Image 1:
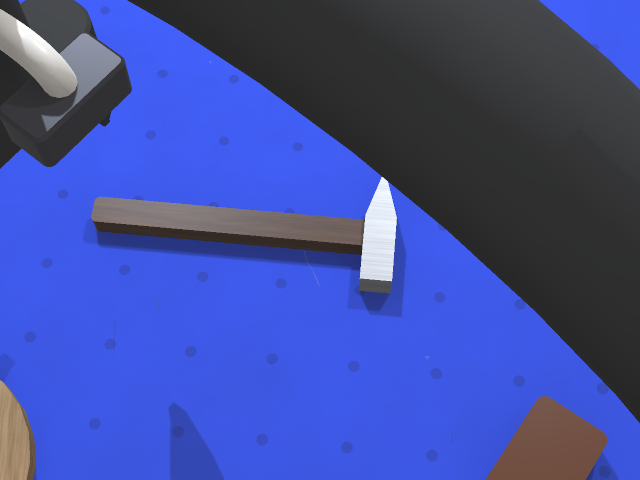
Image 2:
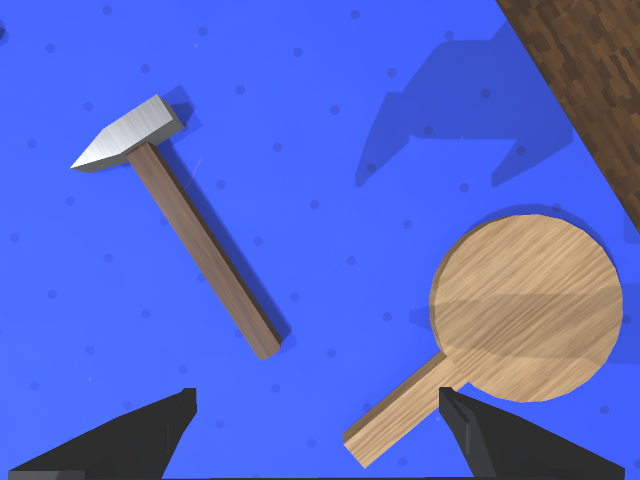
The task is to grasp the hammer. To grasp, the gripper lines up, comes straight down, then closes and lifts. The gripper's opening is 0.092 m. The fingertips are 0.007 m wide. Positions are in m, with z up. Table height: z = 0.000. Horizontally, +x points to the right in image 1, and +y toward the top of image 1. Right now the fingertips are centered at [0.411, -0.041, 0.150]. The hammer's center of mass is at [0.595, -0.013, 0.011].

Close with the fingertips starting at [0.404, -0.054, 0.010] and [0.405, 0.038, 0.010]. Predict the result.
It slips out of the fingers as they lift.
